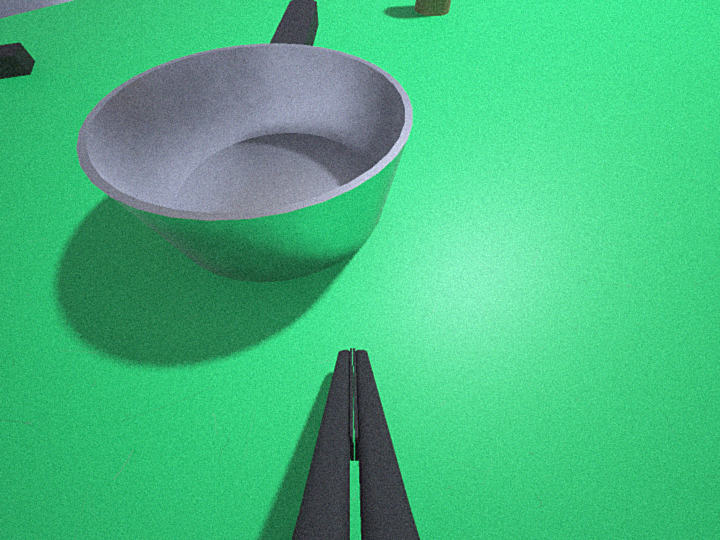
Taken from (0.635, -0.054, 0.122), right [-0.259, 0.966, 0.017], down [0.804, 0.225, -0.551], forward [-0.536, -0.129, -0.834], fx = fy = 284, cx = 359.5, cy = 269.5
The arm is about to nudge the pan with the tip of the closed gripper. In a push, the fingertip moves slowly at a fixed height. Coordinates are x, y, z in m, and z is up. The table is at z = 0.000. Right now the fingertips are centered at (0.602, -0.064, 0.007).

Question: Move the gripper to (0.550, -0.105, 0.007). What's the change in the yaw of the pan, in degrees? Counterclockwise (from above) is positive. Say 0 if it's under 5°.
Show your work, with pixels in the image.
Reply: The push goes from (352, 356) to (304, 238).
In the image, it goes mostly up.
The center of mass is at (276, 160). Projected to the push's height, it's at (280, 177).
The push's line passes through the center of mass.
Pushing up, through the center of mass, slides it with almost no turn.
Answer: 0

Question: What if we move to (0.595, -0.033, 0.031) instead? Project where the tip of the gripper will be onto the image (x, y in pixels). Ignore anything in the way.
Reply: (449, 337)

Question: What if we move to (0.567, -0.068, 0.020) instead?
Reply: (366, 266)

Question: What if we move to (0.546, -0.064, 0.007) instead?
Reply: (383, 249)

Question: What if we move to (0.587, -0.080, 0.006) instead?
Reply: (327, 315)
